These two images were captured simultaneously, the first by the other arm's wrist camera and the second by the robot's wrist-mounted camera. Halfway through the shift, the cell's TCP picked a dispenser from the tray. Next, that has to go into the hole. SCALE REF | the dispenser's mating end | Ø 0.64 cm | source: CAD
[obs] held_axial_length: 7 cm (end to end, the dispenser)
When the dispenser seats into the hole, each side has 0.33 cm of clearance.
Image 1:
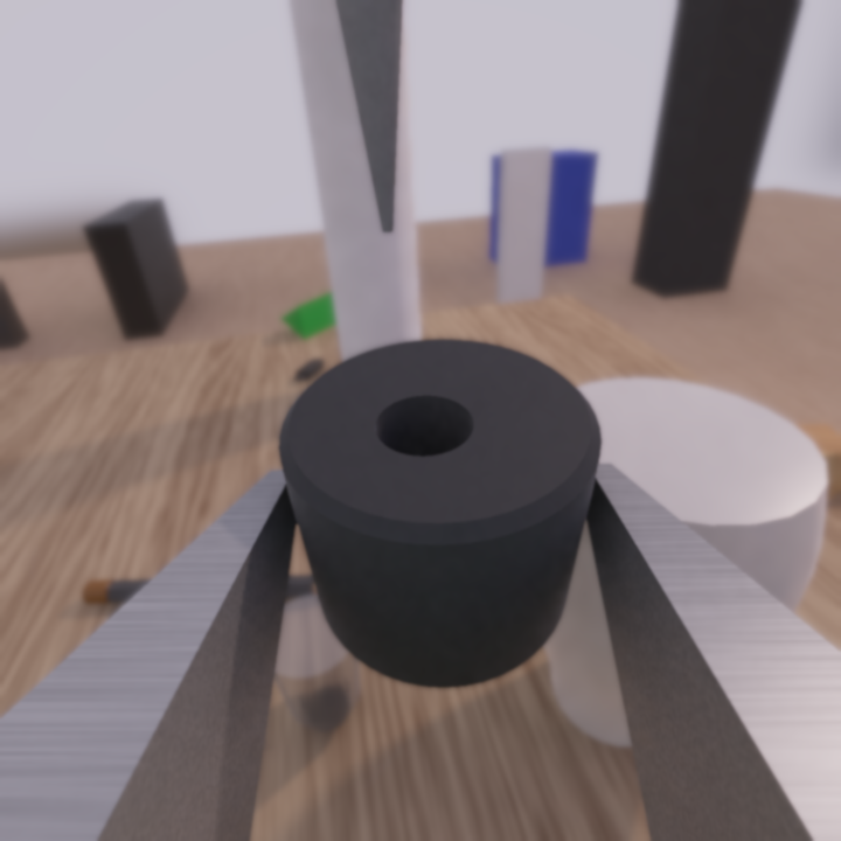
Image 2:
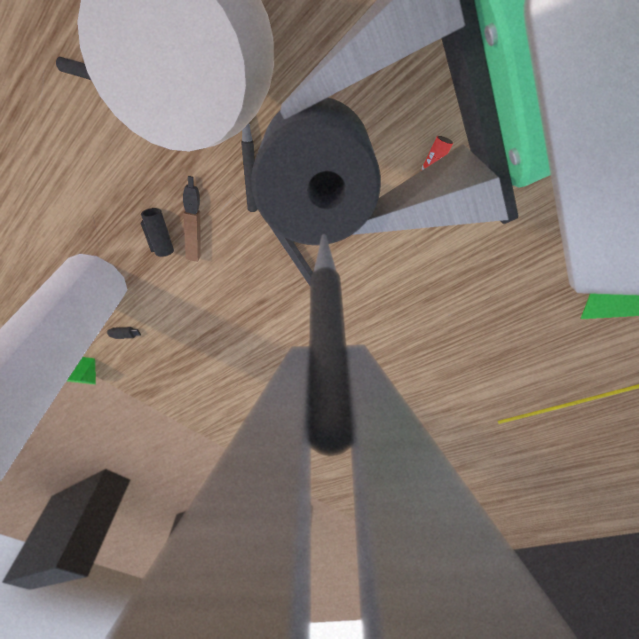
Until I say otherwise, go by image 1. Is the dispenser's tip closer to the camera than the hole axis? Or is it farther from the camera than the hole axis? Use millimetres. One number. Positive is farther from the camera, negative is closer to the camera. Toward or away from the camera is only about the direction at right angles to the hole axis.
3.2
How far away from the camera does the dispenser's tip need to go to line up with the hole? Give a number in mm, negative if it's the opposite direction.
-3.2
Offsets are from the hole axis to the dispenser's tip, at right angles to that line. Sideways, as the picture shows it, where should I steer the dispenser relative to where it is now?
Further right
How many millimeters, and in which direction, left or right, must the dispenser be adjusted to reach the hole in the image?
2.9 mm, right
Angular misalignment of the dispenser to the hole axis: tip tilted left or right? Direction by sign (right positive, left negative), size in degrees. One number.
0
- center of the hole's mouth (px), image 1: [424, 423]
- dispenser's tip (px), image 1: [387, 231]
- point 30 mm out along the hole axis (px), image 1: [413, 180]
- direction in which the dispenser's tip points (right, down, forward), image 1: [0.04, 0.79, 0.61]
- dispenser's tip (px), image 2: [323, 236]
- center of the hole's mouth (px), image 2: [326, 190]
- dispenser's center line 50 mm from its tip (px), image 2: [328, 357]
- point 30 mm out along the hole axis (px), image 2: [328, 232]
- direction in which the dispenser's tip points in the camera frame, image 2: [-0.01, -0.64, 0.77]
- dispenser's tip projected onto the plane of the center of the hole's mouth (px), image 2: [323, 202]
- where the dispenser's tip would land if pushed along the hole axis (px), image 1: [401, 410]
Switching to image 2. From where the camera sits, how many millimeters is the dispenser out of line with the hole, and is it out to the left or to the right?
1.4 mm, to the left
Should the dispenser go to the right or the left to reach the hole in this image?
The right
